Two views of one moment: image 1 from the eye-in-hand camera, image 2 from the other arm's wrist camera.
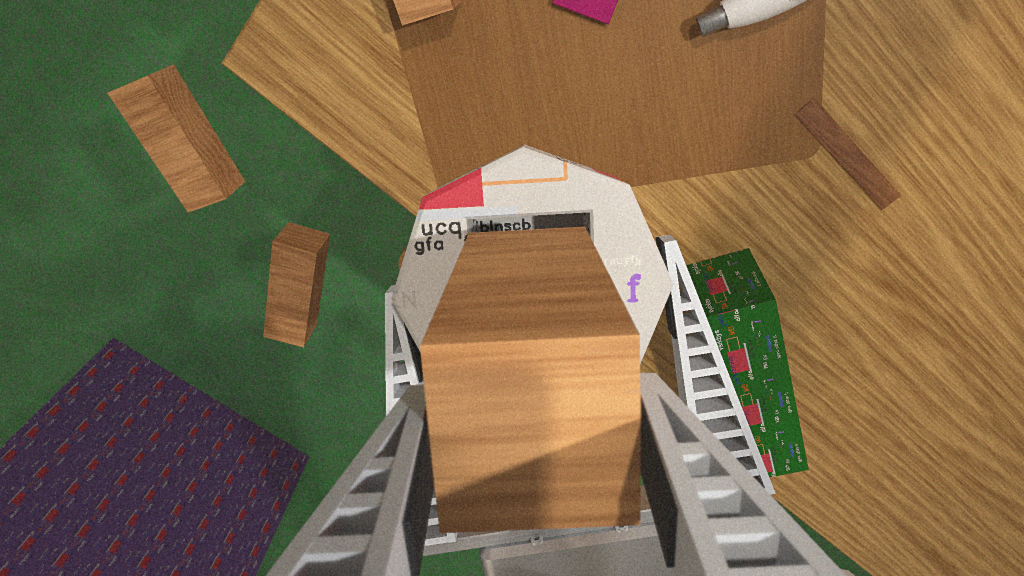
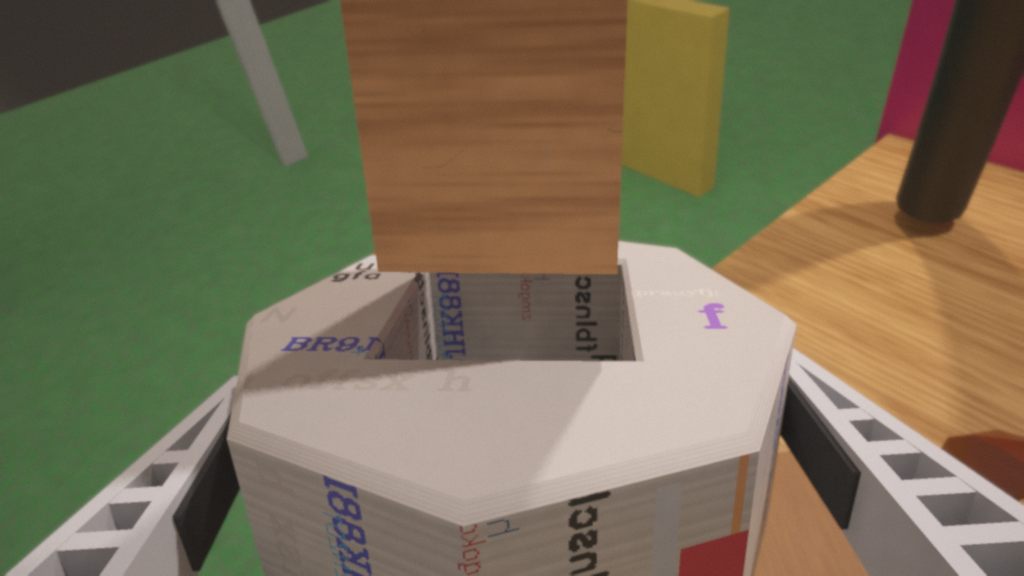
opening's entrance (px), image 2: (514, 301)
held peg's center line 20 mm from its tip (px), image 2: (503, 114)
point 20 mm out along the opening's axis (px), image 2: (508, 195)

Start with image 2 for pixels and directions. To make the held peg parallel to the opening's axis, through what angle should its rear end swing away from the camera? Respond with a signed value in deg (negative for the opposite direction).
2

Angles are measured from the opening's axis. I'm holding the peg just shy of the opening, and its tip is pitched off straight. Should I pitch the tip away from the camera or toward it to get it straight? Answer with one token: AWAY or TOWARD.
TOWARD

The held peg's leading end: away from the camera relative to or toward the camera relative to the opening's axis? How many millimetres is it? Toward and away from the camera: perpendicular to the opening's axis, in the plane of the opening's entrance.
0 mm
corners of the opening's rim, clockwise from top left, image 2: (428, 261), (621, 260), (636, 358), (371, 356)
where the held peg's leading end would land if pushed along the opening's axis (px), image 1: (530, 276)
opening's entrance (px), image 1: (531, 276)
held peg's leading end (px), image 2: (508, 230)
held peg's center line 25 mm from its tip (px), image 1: (530, 309)
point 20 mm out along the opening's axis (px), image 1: (530, 290)
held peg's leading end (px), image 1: (529, 285)

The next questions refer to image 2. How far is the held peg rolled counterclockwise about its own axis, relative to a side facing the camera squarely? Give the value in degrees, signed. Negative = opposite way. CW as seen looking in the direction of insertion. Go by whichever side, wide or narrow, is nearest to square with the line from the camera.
-7
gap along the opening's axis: 14 mm
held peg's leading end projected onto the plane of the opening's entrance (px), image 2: (511, 301)

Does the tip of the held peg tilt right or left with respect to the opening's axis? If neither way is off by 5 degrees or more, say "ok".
ok

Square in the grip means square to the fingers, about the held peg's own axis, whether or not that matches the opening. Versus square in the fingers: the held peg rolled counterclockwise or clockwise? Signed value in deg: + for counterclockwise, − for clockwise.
0
